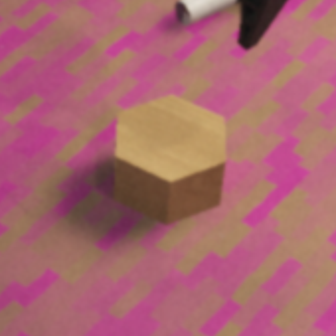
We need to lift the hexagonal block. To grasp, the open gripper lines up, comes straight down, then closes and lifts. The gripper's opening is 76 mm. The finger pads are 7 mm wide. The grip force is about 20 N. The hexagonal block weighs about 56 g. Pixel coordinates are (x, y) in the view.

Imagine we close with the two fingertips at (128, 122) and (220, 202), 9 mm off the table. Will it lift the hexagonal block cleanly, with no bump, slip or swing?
Yes.
